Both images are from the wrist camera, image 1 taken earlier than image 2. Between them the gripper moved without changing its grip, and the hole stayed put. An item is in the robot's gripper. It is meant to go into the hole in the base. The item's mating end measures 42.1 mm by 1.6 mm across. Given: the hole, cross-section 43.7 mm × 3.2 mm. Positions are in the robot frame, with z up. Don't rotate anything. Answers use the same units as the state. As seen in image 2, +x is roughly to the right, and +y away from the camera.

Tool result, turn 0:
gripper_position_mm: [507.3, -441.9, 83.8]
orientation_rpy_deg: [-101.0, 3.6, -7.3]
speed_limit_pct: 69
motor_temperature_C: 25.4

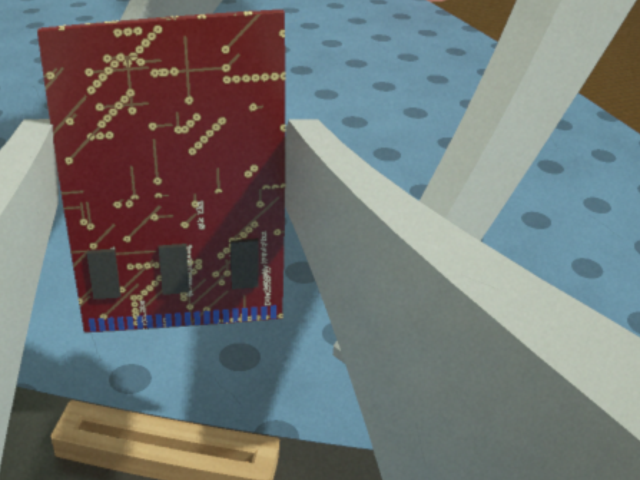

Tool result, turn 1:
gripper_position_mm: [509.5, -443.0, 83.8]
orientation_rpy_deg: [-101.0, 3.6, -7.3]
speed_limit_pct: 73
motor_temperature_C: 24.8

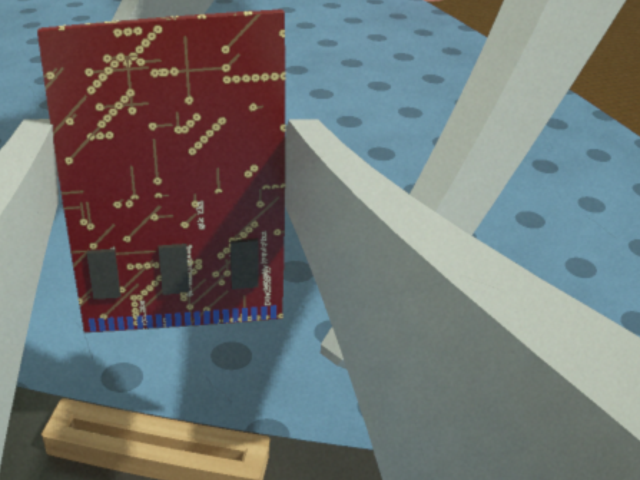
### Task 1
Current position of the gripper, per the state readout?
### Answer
[509.5, -443.0, 83.8]
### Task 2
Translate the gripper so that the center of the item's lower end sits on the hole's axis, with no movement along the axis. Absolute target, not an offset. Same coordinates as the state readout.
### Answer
[501.6, -442.0, 83.8]
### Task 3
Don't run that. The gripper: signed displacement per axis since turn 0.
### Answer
[2.2, -1.1, 0.0]
